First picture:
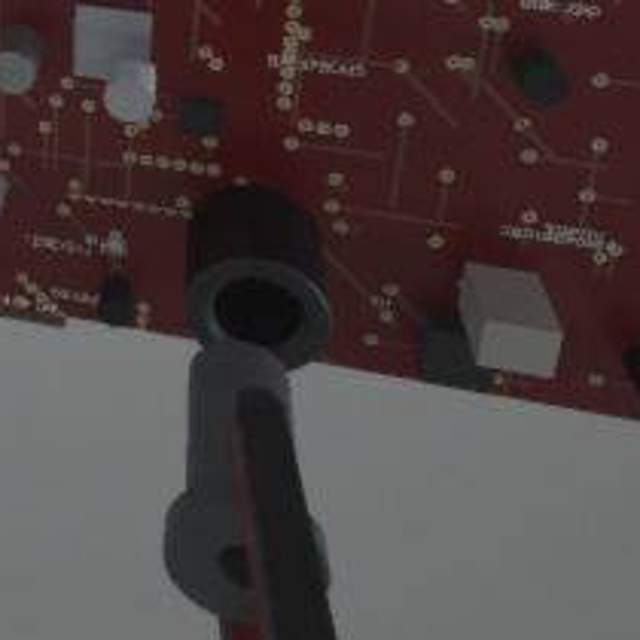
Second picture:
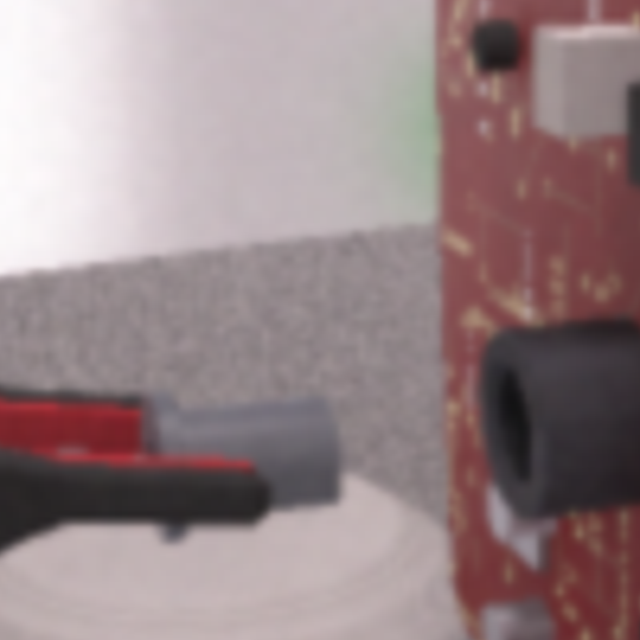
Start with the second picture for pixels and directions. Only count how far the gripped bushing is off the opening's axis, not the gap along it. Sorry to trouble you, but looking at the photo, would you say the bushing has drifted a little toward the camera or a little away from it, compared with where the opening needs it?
away
